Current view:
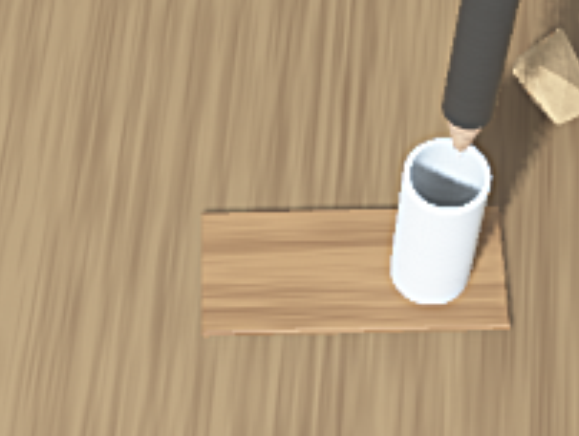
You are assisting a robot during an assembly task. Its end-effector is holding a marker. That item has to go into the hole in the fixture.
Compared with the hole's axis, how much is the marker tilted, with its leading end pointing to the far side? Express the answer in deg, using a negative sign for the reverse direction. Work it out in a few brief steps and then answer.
If it were straight, the marker would be seen about 30° from end-on
It's seen about 33° from end-on
Its rear end leans 33 - 30 = 3° to the far side, so its leading end points to the near side
Answer: -3
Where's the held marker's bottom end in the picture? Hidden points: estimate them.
[458, 156]
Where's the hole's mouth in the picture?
[447, 175]
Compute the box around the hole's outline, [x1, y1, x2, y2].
[409, 142, 485, 208]
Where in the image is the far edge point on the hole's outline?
[453, 142]
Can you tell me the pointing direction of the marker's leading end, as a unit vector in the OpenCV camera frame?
[0.01, 0.50, 0.86]
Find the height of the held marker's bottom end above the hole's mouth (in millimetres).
10.2 mm
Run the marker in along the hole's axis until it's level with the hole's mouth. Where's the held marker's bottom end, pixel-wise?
[454, 177]
